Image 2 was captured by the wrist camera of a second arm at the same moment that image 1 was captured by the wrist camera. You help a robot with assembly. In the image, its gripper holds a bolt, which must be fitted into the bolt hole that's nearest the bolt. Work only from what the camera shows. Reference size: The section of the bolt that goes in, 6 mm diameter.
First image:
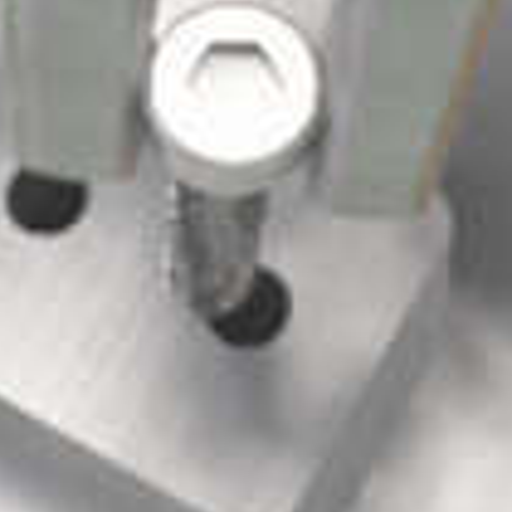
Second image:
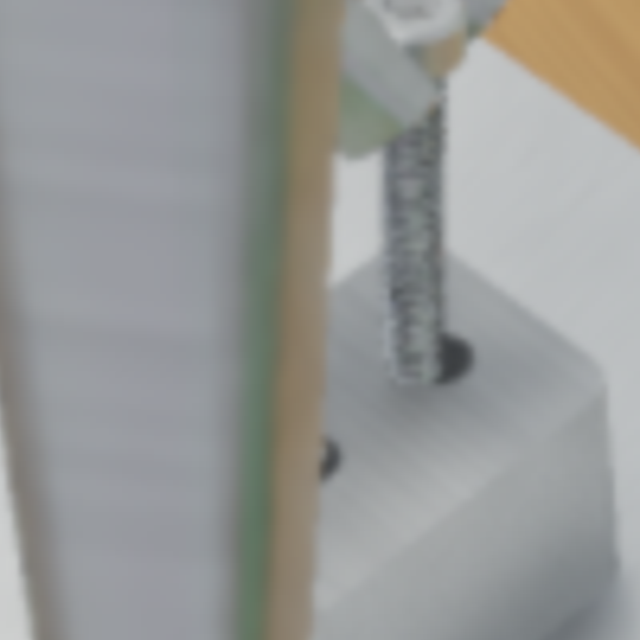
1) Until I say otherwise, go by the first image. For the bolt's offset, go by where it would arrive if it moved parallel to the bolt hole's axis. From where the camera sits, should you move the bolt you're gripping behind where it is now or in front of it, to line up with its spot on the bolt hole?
In front
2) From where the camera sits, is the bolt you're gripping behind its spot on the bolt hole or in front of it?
Behind
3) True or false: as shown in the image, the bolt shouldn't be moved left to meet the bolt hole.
True
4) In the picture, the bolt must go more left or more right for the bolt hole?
More right
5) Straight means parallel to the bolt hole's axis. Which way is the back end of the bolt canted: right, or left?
It's canted right.
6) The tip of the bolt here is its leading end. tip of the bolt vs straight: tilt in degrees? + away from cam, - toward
+5°
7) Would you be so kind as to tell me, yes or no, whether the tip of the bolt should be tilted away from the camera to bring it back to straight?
No
